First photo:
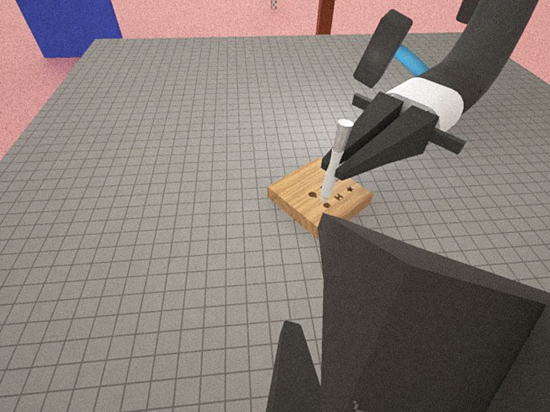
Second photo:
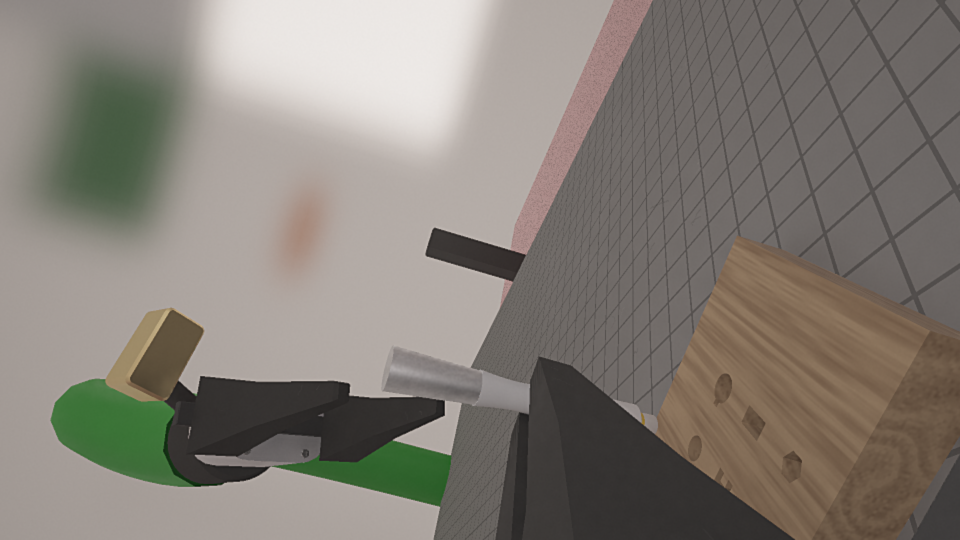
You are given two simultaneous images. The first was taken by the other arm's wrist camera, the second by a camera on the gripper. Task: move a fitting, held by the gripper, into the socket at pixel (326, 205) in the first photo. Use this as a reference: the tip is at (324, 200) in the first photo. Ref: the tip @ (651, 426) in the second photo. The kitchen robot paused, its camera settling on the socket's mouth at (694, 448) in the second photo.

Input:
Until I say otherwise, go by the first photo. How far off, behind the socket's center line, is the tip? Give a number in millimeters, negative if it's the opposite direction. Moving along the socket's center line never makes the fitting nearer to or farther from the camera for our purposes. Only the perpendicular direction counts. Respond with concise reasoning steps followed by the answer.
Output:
The first photo: tip at (324, 200), socket at (326, 205)
The second photo: tip at (651, 426), socket at (694, 448)
Let g be the gap along the axis, d the offset away from the first photo's camera, and s the offset to the right in the first photo
s ≈ -3.1 mm
In the first photo it looks 3.5 mm out along the axis: 0.7 g + 0.72 d + 0.01 s = 3.5
In the second photo it looks 10.8 mm out along the axis: 0.88 g - 0.48 d - 0.07 s = 10.8
Solving: g = 9.6 mm, d = -4.4 mm
=> -4.4
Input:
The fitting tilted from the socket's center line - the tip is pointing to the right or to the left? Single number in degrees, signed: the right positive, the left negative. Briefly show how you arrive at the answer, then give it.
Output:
Tip at (324, 200)
50 mm back along its center line: (338, 147)
If it were straight, that would be at (333, 151)
The difference has a component of 4.8 px to the right
At about 1.4 px/mm, that's 4.8 / 1.4 = 3.4 mm
Its rear end leans asin(3.4 / 50) = 4° that way, so its tip points to the left
=> -4
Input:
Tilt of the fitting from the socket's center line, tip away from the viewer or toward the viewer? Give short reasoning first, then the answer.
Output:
If it were straight, the fitting would be seen about 45° from end-on
It's seen about 53° from end-on
Its rear end leans 53 - 45 = 8° away from the viewer, so its tip points toward the viewer
=> Toward
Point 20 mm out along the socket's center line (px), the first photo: (330, 188)
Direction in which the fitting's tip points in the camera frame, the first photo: [-0.12, 0.76, 0.64]
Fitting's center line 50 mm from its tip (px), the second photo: (467, 385)
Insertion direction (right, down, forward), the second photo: [0.96, 0.28, 0.08]
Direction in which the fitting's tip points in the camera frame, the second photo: [0.94, 0.26, 0.23]
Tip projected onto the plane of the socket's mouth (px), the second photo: (686, 435)
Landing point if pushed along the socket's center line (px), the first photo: (322, 208)
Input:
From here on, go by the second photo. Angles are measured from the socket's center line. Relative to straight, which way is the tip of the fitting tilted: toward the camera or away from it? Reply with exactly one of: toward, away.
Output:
away
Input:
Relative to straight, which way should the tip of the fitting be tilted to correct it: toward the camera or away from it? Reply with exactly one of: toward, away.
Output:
toward
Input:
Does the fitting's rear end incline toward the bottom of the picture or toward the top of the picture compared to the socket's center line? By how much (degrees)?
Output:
Down, 3 deg
